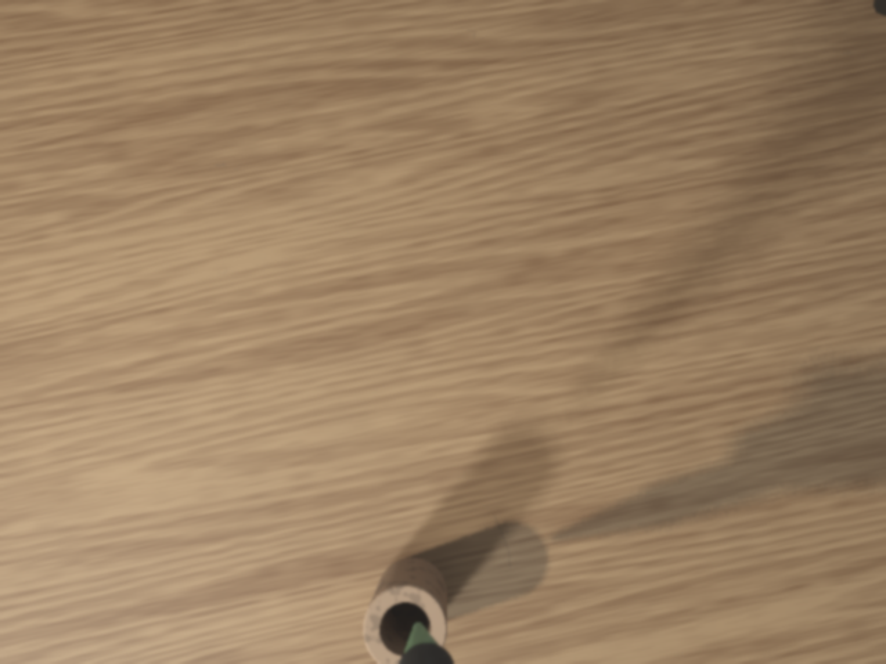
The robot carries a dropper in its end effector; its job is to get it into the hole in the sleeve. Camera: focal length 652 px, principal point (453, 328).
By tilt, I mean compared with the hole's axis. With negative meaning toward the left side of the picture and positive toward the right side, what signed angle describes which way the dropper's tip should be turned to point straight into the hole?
+5°

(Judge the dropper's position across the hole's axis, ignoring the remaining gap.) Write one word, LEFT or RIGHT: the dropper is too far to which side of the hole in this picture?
RIGHT

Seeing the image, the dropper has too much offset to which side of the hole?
The right

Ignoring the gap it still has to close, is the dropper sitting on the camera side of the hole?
Yes

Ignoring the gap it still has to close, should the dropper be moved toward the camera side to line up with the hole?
No
